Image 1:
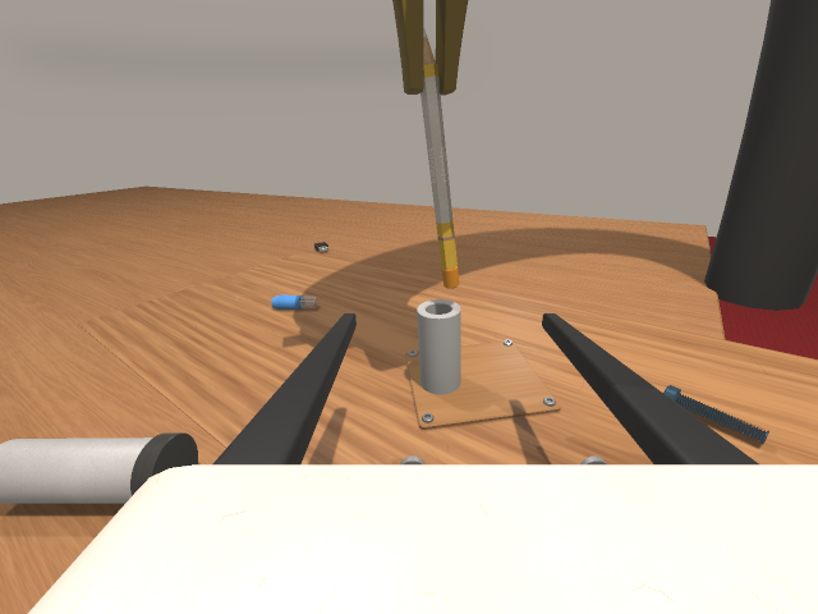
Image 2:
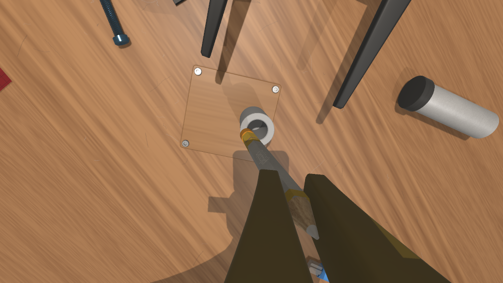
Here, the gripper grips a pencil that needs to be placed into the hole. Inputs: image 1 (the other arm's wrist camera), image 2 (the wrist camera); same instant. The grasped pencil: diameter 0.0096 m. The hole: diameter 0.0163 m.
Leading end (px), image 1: [451, 285]
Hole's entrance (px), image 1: [438, 308]
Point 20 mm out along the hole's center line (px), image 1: [438, 277]
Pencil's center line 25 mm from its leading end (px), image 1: [447, 246]
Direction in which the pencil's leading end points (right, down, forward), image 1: [0.14, 0.89, 0.44]
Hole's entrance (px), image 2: [257, 130]
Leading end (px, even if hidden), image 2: [246, 134]
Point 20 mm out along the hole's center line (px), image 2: [259, 135]
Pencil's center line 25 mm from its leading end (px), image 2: [251, 142]
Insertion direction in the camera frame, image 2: [-0.05, -0.23, 0.97]
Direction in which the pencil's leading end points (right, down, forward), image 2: [-0.15, -0.22, 0.96]
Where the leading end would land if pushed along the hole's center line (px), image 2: [245, 131]
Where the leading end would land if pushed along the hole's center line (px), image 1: [451, 304]
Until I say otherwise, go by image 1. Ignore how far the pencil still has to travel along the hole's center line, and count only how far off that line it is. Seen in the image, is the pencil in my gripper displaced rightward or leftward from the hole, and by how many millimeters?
Rightward, 7.9 mm
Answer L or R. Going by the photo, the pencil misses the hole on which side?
R
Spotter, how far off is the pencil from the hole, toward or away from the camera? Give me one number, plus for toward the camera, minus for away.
-4.3 mm
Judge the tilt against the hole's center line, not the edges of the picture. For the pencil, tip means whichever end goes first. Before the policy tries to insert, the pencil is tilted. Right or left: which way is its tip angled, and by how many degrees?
Right, 5 degrees
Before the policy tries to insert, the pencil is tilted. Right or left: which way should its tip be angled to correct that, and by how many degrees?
Left, 5 degrees
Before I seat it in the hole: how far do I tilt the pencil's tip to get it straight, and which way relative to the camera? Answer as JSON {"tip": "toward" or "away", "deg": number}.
{"tip": "toward", "deg": 3}
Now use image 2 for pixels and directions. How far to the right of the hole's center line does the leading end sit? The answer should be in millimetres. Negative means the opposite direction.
-9.0
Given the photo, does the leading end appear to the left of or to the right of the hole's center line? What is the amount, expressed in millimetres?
9.0 mm left
